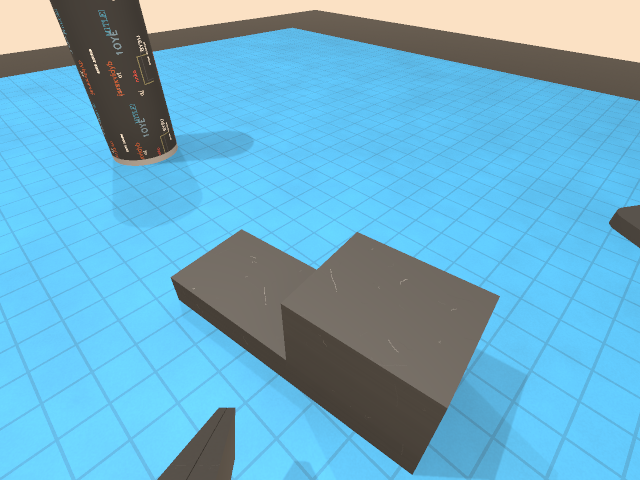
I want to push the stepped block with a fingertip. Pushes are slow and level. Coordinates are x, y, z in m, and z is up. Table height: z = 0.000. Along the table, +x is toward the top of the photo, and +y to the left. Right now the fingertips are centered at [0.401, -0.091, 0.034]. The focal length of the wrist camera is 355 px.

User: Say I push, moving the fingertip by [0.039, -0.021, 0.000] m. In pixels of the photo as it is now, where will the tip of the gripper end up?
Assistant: [304, 321]

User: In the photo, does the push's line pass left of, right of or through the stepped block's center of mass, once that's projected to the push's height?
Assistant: Left of it

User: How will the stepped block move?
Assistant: It slides, and turns clockwise by about 10° (seen from above).

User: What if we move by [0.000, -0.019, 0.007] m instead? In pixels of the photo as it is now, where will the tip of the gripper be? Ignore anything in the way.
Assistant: [293, 419]

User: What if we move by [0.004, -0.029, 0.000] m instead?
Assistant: [328, 418]
